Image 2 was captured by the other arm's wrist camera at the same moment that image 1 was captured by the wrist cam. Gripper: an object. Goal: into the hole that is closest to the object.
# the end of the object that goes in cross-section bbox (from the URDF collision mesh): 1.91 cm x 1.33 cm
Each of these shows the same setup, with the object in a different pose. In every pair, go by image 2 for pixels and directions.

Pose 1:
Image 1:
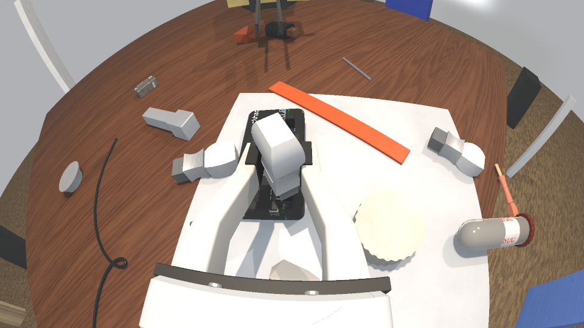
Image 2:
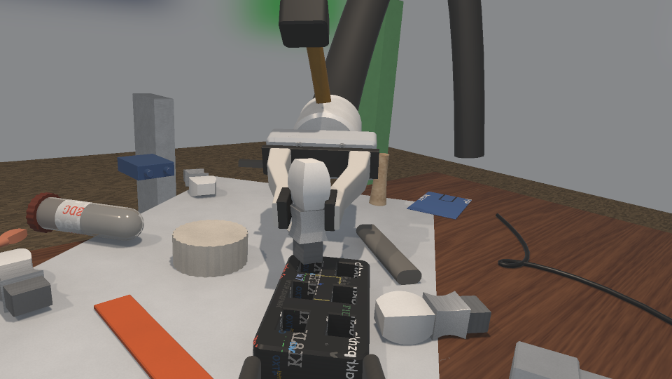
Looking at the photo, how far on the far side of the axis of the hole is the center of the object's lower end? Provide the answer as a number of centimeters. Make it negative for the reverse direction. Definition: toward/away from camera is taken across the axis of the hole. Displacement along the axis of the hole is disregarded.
+0.07
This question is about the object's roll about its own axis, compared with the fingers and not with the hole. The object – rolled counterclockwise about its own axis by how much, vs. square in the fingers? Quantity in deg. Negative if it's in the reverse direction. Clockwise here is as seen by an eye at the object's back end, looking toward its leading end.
+30
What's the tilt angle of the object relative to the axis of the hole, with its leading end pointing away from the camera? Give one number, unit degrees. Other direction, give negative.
-4
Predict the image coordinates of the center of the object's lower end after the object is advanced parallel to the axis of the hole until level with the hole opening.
(307, 265)
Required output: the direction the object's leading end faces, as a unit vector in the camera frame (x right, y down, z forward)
[-0.03, 0.98, 0.21]

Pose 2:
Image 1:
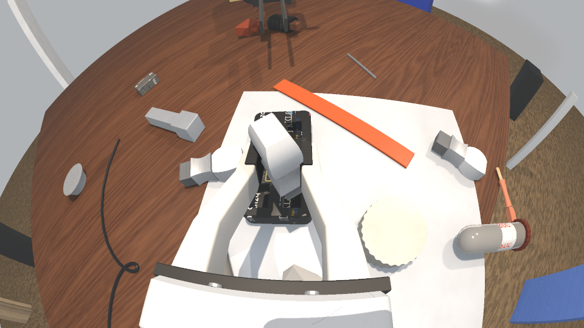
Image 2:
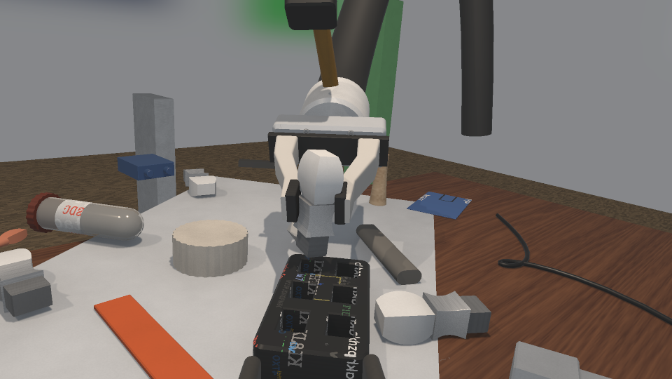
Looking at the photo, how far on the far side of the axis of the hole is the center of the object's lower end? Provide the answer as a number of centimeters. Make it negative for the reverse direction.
-0.22
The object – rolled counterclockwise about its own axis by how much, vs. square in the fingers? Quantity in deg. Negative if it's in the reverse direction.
+32
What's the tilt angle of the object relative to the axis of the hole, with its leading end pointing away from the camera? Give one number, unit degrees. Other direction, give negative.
0
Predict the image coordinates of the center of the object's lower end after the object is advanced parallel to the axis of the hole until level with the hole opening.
(309, 267)
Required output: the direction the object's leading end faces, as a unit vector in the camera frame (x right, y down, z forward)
[-0.13, 0.95, 0.27]

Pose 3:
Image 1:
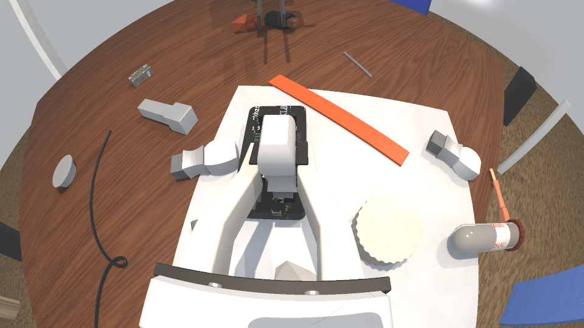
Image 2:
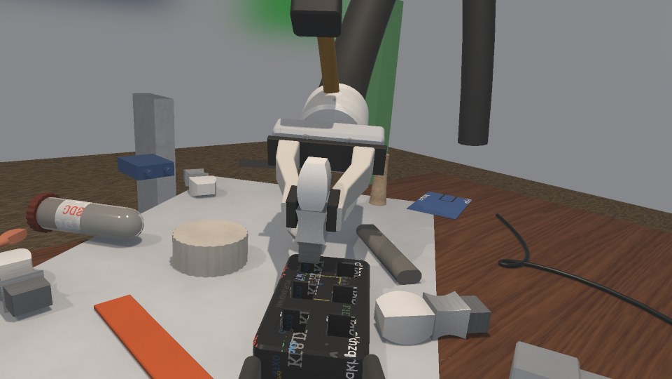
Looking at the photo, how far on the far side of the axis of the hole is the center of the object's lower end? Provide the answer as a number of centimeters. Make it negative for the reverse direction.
0.00
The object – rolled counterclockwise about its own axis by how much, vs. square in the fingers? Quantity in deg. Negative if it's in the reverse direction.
0
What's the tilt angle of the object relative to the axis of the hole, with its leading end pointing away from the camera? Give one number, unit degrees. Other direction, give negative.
0
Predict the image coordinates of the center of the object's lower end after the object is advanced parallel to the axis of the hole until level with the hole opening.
(309, 265)
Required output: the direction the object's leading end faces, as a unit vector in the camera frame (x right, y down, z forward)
[-0.07, 0.96, 0.27]

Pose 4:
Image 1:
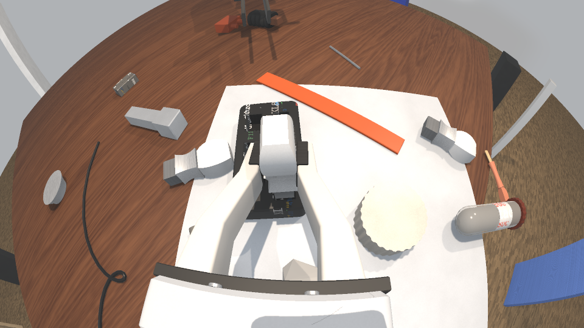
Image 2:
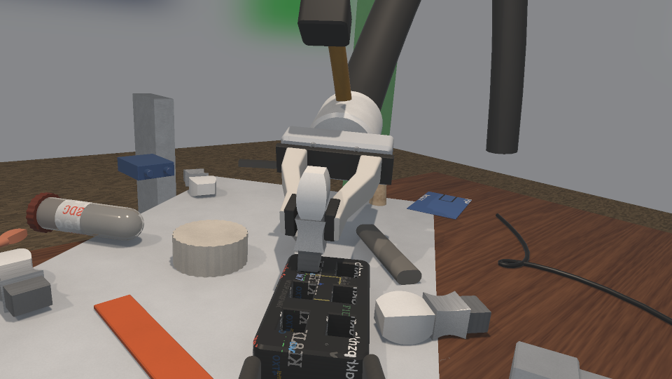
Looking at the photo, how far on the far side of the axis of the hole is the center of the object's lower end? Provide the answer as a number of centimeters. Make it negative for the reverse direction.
+0.01
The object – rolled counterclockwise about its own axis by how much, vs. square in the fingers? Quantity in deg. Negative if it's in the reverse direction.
+5
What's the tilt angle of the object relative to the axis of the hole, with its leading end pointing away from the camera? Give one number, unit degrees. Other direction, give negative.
0
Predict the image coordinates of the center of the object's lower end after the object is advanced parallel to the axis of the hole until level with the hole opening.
(309, 265)
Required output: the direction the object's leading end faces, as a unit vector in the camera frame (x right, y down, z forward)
[-0.07, 0.96, 0.27]

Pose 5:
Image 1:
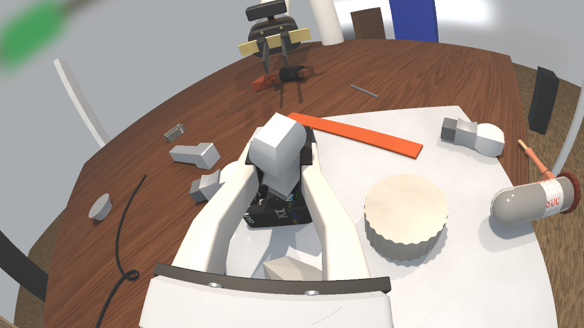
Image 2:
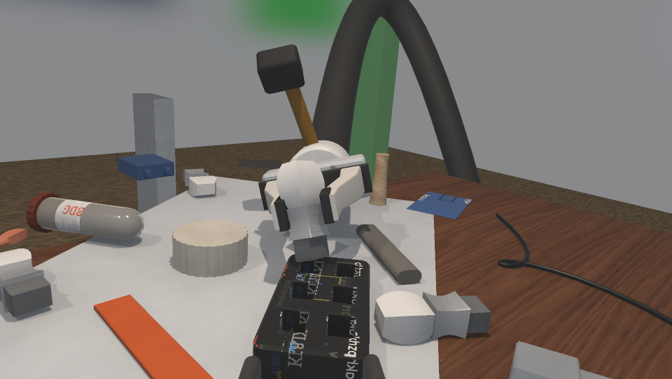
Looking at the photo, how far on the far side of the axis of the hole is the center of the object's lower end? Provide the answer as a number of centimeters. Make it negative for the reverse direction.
-0.02
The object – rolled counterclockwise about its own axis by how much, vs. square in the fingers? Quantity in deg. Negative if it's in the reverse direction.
-30
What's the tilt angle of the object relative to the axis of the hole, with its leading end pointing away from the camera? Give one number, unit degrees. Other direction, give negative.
-21
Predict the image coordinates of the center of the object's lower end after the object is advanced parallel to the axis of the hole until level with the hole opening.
(312, 265)
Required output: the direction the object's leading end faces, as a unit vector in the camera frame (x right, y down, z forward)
[0.16, 0.98, -0.08]

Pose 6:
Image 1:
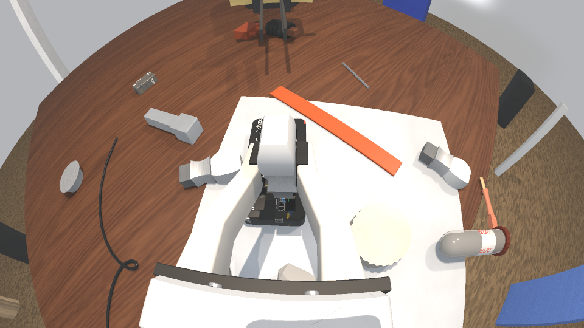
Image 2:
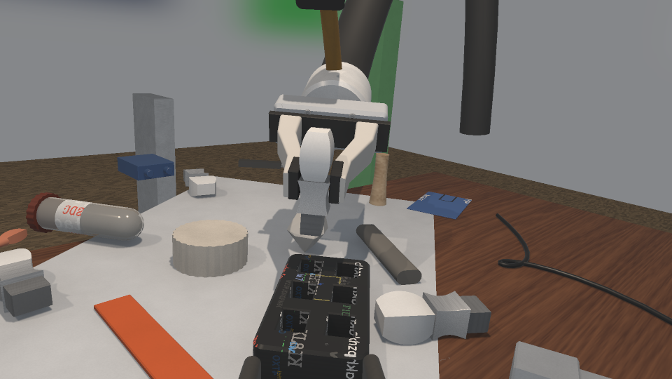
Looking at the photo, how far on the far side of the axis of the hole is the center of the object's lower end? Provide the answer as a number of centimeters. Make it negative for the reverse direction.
-0.03
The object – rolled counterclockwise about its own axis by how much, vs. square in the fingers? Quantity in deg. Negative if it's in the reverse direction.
0
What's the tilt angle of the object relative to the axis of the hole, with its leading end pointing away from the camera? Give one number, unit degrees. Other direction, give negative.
0
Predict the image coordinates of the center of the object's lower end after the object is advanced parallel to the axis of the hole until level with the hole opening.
(310, 265)
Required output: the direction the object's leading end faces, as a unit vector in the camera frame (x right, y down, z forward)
[-0.08, 0.96, 0.27]
